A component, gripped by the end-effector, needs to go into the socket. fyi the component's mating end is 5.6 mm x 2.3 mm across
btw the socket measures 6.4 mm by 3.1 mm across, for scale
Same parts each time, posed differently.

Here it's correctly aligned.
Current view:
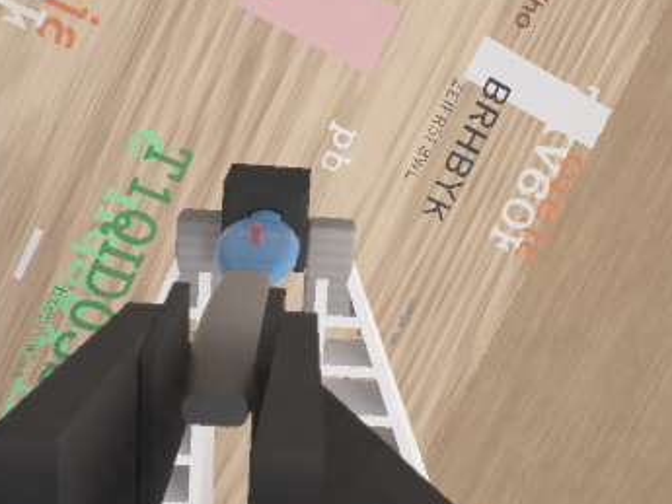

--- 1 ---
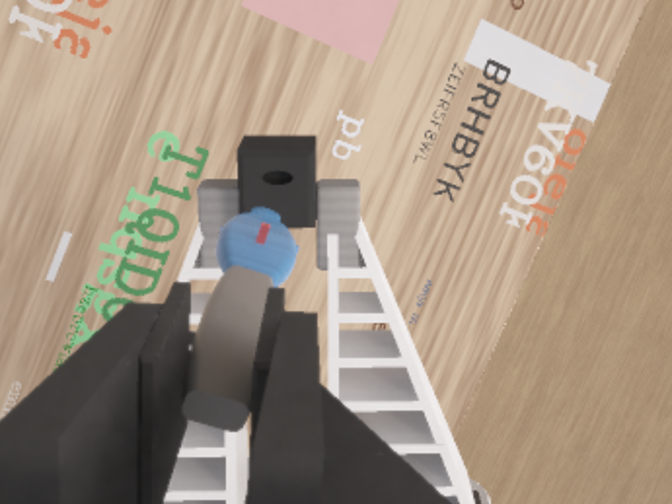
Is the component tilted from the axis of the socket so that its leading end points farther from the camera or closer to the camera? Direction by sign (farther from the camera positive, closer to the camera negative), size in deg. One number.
-1
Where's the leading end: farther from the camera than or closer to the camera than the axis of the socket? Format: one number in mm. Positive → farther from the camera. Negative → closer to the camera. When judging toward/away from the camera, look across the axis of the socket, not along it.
2
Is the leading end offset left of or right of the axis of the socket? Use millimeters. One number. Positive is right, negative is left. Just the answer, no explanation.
0
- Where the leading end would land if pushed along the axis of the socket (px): [273, 186]

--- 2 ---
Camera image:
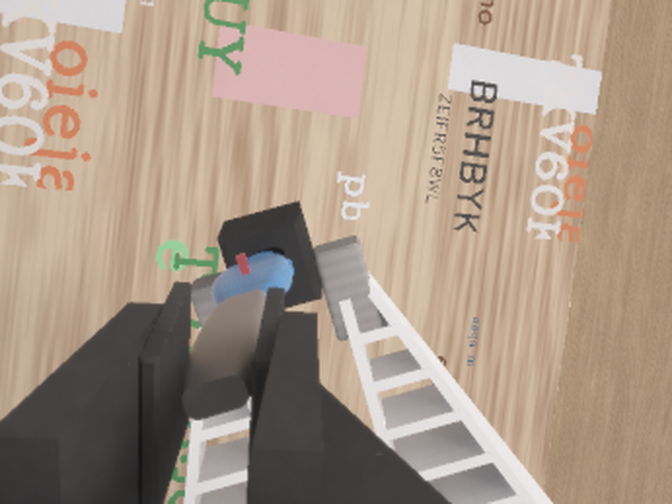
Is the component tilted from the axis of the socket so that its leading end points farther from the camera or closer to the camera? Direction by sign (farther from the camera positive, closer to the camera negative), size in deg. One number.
3
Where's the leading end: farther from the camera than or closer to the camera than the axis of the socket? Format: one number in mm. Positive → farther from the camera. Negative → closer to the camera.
1
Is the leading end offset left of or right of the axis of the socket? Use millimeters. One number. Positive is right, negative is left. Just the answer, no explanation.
-1
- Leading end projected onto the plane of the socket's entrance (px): [260, 258]
